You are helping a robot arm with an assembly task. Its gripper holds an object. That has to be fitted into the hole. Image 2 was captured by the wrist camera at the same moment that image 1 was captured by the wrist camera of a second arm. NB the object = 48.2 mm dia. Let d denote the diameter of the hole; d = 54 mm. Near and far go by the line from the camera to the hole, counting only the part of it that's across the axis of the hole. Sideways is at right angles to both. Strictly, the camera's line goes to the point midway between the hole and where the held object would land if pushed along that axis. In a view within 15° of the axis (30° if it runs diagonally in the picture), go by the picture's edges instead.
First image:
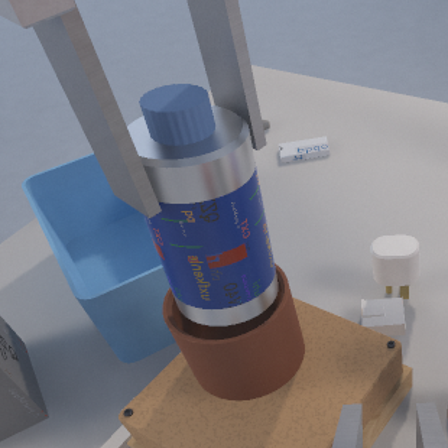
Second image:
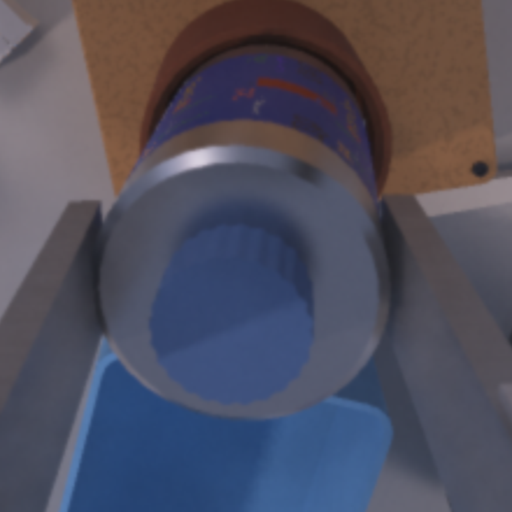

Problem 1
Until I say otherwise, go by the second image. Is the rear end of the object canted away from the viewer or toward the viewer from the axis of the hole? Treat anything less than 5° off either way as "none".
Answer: none
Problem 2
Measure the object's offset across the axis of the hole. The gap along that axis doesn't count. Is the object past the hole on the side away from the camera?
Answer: No
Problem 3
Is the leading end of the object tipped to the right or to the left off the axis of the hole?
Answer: right
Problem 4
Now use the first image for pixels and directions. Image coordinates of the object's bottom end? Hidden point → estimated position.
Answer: [228, 294]
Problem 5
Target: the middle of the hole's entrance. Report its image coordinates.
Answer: [225, 295]
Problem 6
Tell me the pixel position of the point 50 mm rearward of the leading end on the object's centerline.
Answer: [203, 202]
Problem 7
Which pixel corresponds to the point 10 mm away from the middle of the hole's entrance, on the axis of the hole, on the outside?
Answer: [219, 280]
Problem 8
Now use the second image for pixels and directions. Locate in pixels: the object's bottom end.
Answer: [265, 141]
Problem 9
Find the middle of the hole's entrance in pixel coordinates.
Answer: [265, 151]
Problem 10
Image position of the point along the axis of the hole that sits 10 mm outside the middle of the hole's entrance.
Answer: [267, 164]
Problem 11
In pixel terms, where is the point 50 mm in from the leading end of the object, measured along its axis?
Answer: [250, 220]
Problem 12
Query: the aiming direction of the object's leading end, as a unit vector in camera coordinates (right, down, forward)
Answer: [0.09, -0.29, 0.95]
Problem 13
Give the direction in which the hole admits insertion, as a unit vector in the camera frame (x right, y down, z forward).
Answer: [0.00, -0.29, 0.96]
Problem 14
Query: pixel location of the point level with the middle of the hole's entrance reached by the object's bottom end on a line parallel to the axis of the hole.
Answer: [265, 138]
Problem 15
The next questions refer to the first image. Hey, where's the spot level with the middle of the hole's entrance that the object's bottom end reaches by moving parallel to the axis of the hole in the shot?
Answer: [230, 297]
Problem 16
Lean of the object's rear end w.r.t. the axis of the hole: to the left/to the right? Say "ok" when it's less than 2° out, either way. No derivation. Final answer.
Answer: right
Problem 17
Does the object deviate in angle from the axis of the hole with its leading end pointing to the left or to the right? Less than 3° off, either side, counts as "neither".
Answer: left
